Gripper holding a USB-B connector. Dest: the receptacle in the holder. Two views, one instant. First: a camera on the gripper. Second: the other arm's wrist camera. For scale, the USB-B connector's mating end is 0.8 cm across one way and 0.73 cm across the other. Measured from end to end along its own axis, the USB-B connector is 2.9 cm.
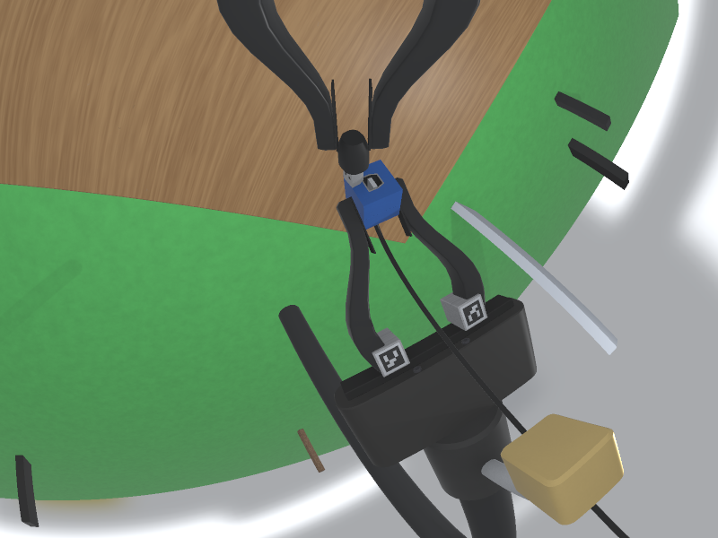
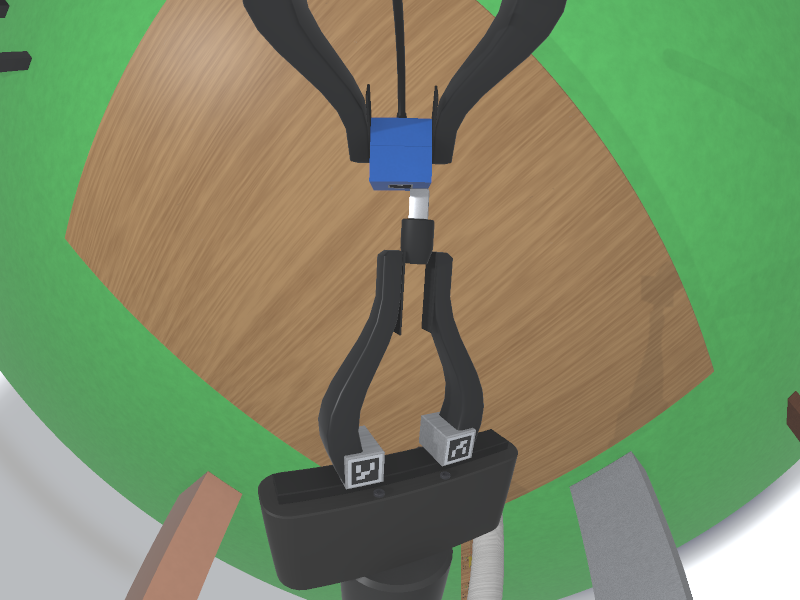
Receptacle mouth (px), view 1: [372, 181]
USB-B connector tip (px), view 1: [354, 180]
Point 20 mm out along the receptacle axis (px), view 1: [372, 154]
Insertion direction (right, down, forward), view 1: [0.03, 0.38, 0.93]
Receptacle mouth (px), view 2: [400, 186]
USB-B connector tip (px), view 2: [420, 189]
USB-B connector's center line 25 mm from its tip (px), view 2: [416, 252]
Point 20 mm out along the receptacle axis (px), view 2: [399, 238]
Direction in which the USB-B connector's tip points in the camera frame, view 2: [0.05, -0.98, -0.18]
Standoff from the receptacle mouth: 0.3 mm
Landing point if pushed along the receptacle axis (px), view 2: [420, 188]
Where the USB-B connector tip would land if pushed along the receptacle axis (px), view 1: [354, 180]

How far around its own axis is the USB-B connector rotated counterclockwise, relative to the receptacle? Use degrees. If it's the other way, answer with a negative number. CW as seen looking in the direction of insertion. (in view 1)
+6.5

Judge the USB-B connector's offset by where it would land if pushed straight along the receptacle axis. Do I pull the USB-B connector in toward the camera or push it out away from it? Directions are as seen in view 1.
Pull it in toward the camera, 1.1 mm.

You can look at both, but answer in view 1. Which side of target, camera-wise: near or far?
Far.

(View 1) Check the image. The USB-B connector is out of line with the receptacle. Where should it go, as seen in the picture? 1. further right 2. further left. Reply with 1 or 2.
1

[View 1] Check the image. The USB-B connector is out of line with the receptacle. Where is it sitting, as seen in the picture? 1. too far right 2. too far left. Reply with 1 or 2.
2
